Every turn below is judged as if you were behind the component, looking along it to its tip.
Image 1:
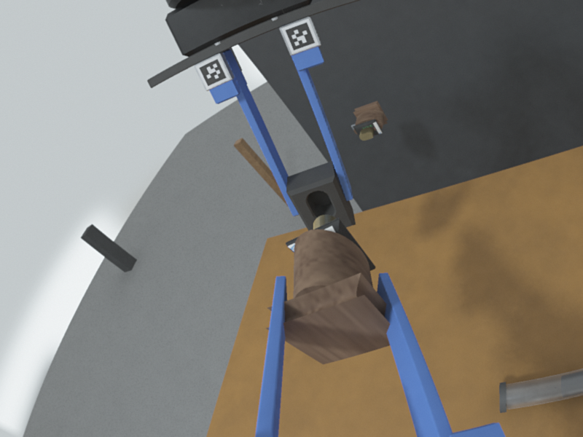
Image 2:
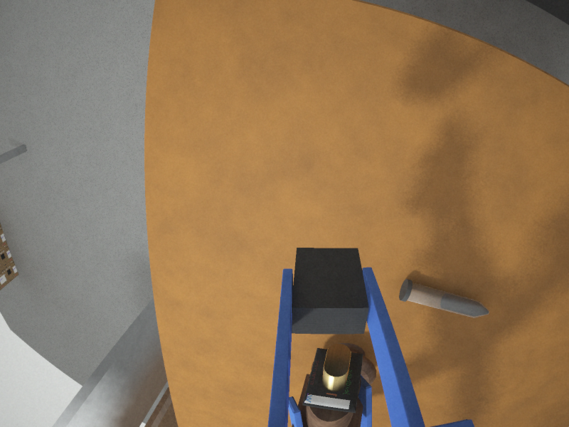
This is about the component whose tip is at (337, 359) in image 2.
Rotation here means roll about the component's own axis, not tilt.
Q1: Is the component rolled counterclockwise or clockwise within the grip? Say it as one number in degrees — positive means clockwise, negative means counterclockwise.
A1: -32
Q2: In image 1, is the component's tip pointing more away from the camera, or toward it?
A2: away
